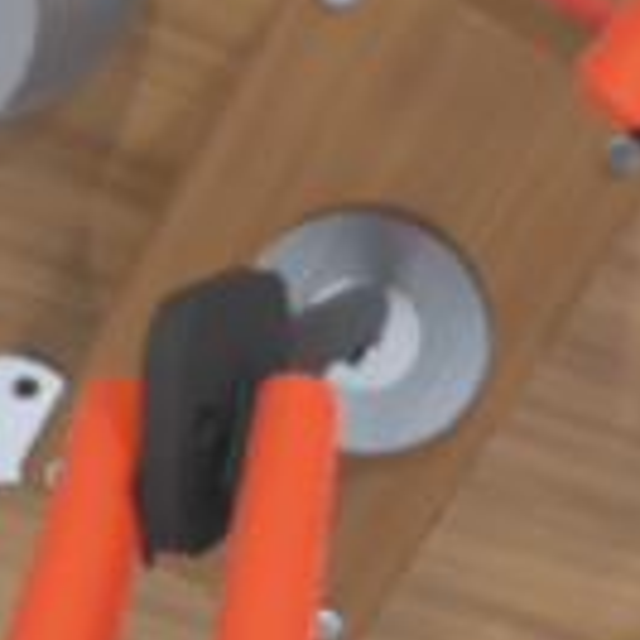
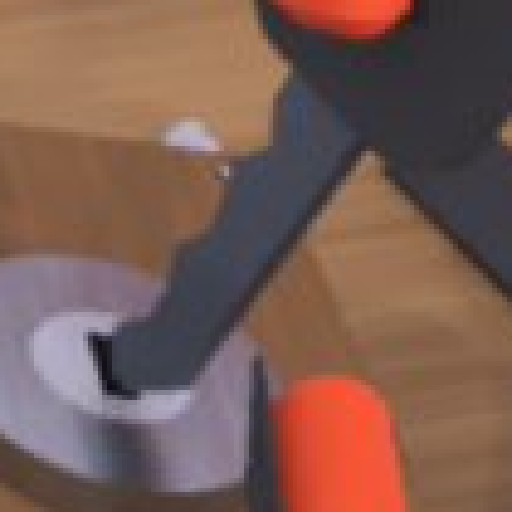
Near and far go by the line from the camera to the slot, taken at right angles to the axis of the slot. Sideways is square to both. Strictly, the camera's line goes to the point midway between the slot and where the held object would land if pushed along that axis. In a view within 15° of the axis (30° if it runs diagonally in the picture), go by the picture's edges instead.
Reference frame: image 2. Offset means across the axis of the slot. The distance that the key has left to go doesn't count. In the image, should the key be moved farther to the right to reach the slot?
No
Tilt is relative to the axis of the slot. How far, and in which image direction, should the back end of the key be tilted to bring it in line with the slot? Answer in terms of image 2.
14° to the left
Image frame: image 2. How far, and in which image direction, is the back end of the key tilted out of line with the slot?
14° to the right
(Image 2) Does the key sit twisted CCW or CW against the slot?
It sits twisted 30° CCW.
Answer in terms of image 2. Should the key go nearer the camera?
No
